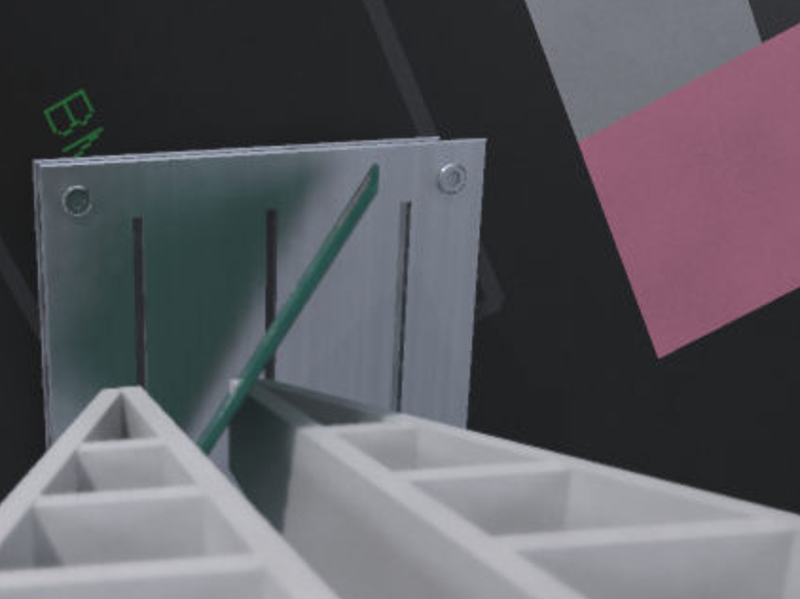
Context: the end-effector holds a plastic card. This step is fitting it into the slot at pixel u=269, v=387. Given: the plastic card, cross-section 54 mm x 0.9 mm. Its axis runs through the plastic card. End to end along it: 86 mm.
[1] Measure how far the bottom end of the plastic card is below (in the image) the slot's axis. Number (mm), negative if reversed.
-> -10.5
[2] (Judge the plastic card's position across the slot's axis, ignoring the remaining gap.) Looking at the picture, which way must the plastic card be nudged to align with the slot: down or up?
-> Down
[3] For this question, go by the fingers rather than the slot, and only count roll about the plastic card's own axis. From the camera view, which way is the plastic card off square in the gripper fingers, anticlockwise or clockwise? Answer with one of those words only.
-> clockwise
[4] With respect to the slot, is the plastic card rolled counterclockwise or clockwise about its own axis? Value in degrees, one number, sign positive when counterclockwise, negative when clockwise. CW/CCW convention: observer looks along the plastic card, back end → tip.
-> -32
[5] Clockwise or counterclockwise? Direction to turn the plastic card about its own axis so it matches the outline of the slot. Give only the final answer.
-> counterclockwise
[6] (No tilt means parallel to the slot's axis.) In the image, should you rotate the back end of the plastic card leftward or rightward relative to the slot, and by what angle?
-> Rightward, 18°
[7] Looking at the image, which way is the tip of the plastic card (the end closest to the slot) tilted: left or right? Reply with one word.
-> right
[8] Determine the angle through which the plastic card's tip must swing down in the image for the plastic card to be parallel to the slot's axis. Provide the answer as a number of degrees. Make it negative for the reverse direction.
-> -1
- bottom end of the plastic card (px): (271, 328)
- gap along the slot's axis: 7.0 mm
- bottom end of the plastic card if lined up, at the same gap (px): (280, 397)
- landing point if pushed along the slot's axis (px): (261, 321)
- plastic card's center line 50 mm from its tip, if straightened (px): (380, 404)
